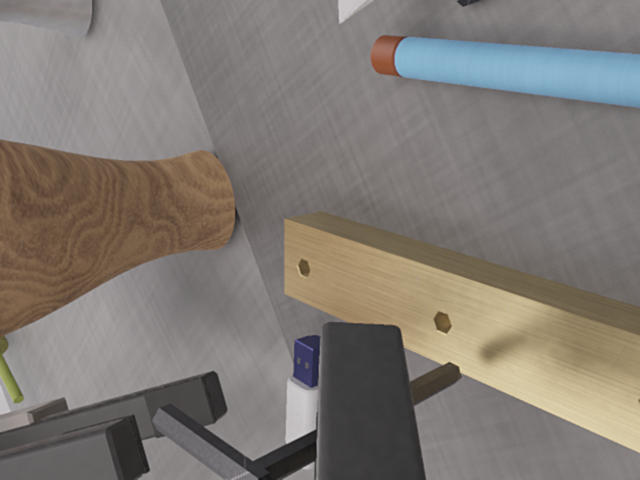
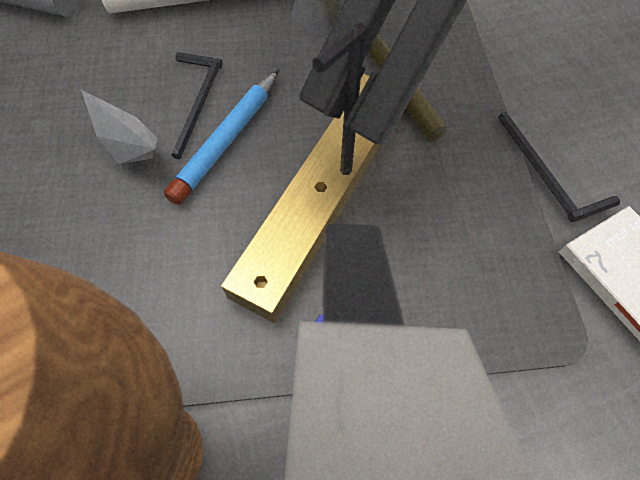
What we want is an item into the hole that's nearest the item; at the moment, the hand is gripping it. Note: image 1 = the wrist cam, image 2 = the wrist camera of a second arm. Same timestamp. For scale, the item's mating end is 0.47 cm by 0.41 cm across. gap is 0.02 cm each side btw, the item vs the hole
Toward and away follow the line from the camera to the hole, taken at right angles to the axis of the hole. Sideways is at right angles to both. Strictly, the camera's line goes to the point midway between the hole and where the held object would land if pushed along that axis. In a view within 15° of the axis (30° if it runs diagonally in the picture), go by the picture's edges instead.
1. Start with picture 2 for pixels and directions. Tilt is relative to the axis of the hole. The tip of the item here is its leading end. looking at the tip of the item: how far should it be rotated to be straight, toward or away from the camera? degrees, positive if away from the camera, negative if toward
+9.7°

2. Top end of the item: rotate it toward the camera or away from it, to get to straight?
Toward

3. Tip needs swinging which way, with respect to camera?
Away from the camera.

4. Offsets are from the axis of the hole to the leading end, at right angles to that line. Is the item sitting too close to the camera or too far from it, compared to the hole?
Too far

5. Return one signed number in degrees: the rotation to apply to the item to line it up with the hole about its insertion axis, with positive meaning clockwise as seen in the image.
-6.7

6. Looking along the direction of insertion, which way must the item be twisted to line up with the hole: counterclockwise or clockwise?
counterclockwise

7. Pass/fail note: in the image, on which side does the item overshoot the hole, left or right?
Right

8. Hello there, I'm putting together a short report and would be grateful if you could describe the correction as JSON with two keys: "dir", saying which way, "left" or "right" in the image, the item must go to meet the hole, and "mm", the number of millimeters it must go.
{"dir": "left", "mm": 9.6}
